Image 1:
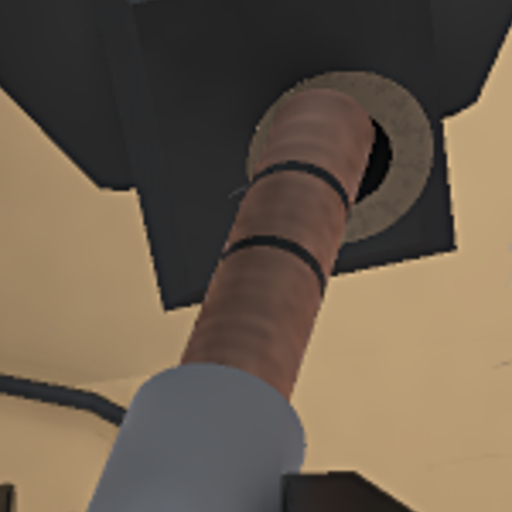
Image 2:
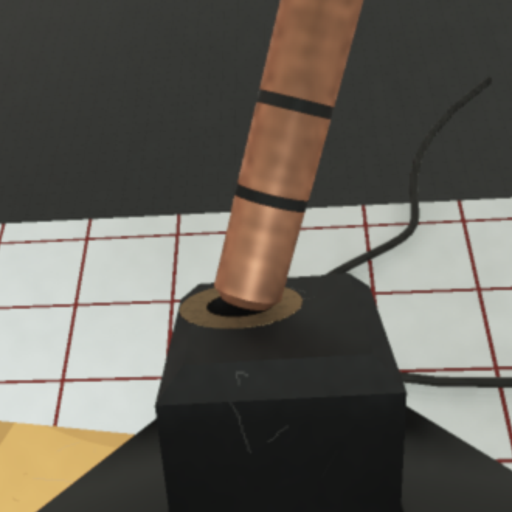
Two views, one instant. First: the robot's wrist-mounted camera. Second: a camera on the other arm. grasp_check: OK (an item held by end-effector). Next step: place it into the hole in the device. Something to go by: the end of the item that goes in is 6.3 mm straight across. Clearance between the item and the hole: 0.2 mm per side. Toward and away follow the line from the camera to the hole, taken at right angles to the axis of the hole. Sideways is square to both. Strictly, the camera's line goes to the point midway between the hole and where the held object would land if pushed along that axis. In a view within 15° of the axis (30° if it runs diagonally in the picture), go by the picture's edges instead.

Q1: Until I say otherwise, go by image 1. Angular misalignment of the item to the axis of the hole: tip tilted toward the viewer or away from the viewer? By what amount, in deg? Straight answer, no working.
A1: Toward, 6°
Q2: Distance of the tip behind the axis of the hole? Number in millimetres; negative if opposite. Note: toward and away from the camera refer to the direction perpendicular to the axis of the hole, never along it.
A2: -3.2
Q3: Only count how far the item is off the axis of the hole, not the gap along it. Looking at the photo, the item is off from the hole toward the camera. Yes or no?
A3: Yes
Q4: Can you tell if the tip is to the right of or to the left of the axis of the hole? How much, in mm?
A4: Left, 0.3 mm
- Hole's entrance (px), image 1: (339, 160)
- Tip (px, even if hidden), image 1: (325, 125)
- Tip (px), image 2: (244, 302)
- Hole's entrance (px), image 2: (240, 304)
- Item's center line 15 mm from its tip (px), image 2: (288, 130)
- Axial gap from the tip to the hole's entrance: 1.4 mm
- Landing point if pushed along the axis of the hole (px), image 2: (245, 316)
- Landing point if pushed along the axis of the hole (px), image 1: (323, 117)
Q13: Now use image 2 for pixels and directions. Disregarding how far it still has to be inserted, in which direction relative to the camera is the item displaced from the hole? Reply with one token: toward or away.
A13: toward
